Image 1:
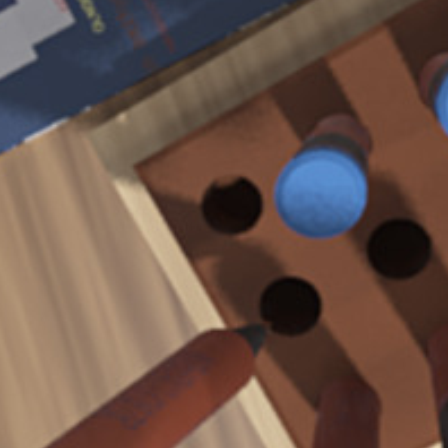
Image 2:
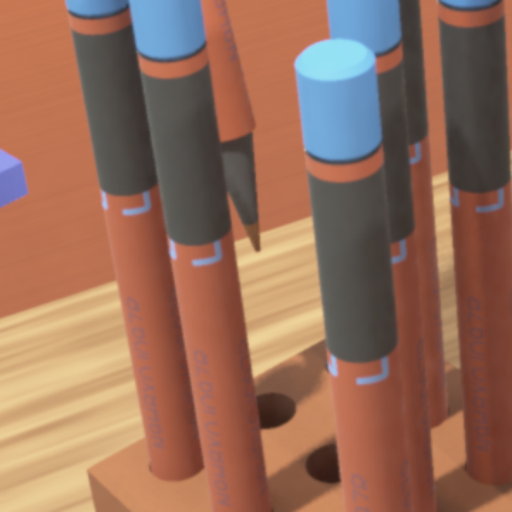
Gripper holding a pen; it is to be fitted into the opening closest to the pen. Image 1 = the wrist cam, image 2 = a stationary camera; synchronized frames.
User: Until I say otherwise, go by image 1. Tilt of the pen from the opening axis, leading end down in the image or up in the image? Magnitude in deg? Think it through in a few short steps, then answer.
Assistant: Leading end at [268, 324]
50 mm back along its center line: [161, 408]
If it were straight, that would be at [246, 377]
The difference has a component of 38.4 px down in the image
At about 7.06 px/mm, that's 38.4 / 7.06 = 5.4 mm
Its rear end leans asin(5.4 / 50) = 6° that way, so its leading end points up in the image
So: 6° up

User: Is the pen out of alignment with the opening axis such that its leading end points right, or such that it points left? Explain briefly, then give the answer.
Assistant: Leading end at [268, 324]
50 mm back along its center line: [161, 408]
If it were straight, that would be at [246, 377]
The difference has a component of 85.3 px left
At about 7.36 px/mm, that's 85.3 / 7.36 = 11.6 mm
Its rear end leans asin(11.6 / 50) = 13° that way, so its leading end points right
So: Right

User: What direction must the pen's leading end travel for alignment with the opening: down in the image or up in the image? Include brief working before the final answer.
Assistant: Leading end at [268, 324], opening at [290, 306]
Gap along the axis ≈ 36.3 mm
Pushed straight in, it lands at [279, 294]
Its miss has a component of 11.2 px up in the image
Scale that way ≈ 5.44 px/mm
Offset = 11.2 / 5.44 = 2.1 mm
So: Down

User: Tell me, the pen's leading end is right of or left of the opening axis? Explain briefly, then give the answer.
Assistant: Leading end at [268, 324], opening at [290, 306]
Gap along the axis ≈ 36.3 mm
Pushed straight in, it lands at [279, 294]
Its miss has a component of 11.5 px left
Scale that way ≈ 5.69 px/mm
Offset = 11.5 / 5.69 = 2.0 mm
So: Left
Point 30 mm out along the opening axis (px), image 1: [282, 331]
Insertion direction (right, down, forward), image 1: [0.31, -0.16, 0.94]
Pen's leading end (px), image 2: [258, 251]
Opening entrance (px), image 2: [268, 410]
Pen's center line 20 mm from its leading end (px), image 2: [233, 152]
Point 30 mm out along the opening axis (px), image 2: [251, 286]
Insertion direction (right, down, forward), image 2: [0.07, 0.86, 0.50]
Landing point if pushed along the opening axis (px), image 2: [277, 402]
